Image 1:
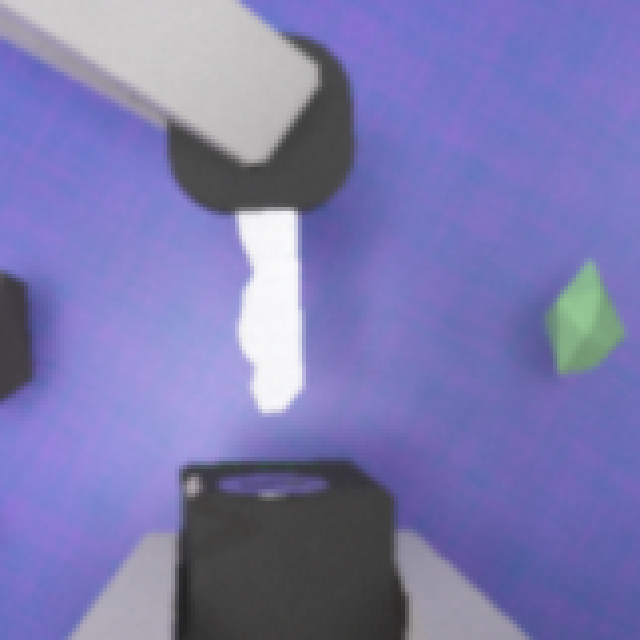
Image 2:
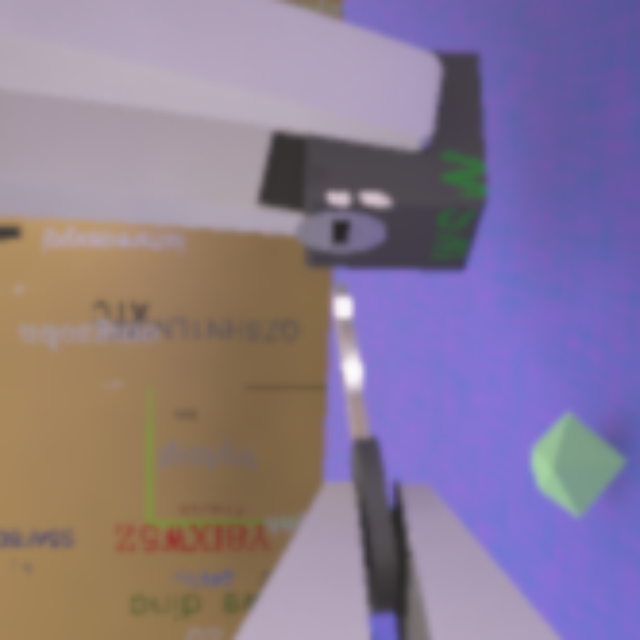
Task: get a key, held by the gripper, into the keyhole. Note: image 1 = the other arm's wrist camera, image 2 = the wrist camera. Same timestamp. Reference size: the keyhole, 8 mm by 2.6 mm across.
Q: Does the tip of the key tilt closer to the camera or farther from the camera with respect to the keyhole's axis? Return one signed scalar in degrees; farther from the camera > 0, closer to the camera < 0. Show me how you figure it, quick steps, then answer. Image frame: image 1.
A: If it were straight, the key would be seen about 84° from end-on
It's seen about 92° from end-on
Its tail end leans 92 - 84 = 8° farther from the camera, so its tip points closer to the camera
Answer: -8
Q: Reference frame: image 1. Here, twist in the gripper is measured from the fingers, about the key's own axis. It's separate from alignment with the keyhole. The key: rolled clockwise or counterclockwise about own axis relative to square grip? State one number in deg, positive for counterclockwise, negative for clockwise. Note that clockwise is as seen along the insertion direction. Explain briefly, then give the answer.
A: Across its tip, its midline runs from (261, 412) to (280, 412)
Square in the fingers, that would run from (261, 412) to (280, 412)
So it's rolled about 0°
Answer: 0
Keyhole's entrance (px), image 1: (273, 484)
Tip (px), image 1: (271, 412)
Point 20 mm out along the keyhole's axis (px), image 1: (272, 316)
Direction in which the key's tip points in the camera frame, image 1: [0.03, 1.00, 0.04]
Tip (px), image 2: (339, 286)
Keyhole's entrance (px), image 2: (340, 232)
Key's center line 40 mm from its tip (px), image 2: (377, 563)
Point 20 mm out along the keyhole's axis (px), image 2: (339, 361)
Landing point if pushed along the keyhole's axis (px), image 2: (340, 231)
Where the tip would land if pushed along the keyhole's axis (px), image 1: (271, 484)
